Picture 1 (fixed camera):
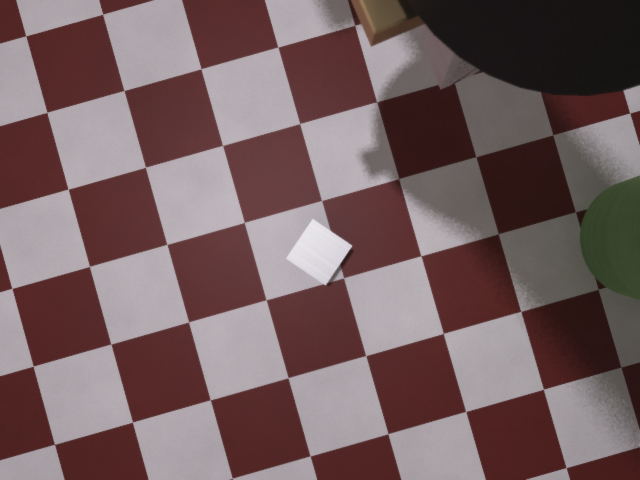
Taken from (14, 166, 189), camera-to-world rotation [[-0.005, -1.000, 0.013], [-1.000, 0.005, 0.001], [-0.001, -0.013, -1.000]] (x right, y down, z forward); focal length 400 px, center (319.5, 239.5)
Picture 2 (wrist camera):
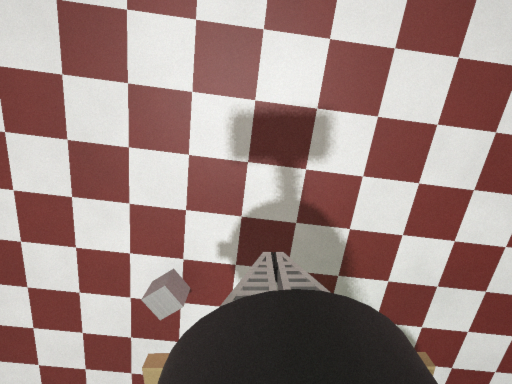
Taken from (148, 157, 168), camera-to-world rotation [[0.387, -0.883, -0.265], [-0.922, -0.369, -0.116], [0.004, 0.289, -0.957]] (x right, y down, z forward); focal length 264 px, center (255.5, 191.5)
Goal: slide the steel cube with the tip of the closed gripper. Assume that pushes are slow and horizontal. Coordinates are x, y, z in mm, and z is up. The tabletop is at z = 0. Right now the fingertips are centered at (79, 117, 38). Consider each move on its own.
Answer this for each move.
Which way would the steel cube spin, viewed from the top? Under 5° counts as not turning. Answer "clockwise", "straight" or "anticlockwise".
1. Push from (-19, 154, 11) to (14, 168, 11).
clockwise
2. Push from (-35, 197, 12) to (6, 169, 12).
straight
